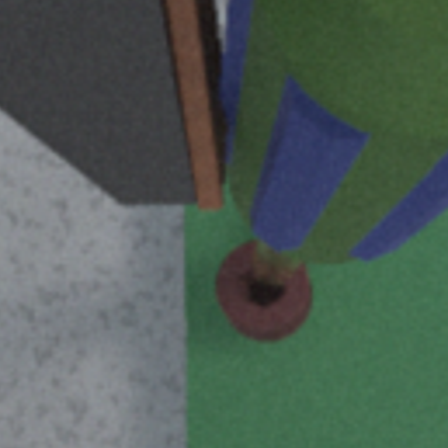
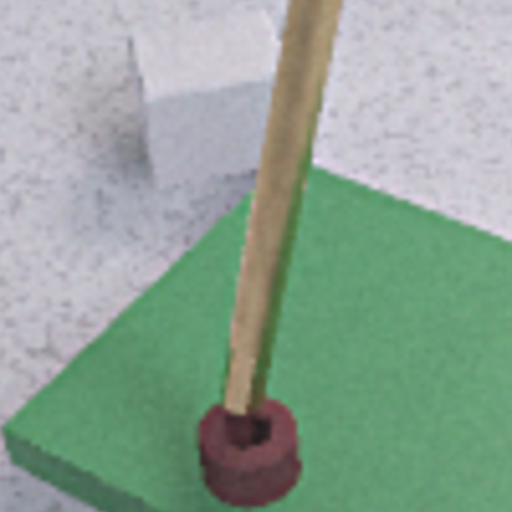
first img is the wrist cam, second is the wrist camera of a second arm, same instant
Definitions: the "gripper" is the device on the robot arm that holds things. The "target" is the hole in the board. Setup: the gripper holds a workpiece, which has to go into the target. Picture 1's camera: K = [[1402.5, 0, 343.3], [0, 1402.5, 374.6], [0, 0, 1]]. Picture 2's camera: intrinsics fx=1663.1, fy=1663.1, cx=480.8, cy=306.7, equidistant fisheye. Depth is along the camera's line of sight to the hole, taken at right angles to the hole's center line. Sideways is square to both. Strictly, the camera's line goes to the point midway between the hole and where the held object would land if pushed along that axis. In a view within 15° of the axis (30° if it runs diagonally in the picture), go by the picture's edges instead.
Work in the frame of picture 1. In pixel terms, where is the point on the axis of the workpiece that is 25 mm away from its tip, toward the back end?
[283, 244]
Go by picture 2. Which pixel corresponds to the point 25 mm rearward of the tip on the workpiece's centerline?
[269, 245]
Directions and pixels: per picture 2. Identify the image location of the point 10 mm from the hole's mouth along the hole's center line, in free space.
[239, 371]
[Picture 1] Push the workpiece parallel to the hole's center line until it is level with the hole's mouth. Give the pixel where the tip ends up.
[273, 270]
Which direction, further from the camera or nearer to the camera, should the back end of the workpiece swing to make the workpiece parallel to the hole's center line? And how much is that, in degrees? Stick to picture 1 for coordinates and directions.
11 degrees further
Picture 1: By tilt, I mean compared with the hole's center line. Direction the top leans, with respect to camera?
Toward the camera.
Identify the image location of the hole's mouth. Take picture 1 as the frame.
[261, 284]
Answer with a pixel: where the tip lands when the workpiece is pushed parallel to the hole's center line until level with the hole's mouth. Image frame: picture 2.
[243, 415]
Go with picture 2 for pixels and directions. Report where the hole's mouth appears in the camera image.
[246, 428]
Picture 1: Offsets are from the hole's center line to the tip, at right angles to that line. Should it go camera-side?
Yes.
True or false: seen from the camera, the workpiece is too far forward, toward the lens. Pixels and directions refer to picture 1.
False
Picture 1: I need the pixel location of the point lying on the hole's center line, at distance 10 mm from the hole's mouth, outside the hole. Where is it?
[253, 265]
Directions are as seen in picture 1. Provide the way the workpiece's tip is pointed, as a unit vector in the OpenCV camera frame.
[-0.10, 0.02, 0.99]
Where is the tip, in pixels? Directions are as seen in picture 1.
[272, 266]
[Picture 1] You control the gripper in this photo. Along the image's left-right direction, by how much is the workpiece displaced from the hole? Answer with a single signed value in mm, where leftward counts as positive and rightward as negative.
-2.2 mm
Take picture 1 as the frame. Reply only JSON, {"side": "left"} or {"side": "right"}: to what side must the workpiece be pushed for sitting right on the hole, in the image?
{"side": "left"}
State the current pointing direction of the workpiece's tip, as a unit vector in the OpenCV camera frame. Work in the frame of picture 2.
[-0.22, 0.74, 0.63]
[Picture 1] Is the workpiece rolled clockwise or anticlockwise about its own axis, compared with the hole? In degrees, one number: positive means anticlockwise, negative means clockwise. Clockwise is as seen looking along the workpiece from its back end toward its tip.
15
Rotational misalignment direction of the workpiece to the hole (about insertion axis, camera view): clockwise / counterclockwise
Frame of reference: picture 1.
counterclockwise
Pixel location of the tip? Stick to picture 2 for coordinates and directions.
[241, 401]
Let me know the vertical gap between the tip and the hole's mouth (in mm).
2.4
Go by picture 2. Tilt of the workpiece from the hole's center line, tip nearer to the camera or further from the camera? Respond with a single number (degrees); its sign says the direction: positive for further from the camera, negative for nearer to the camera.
0
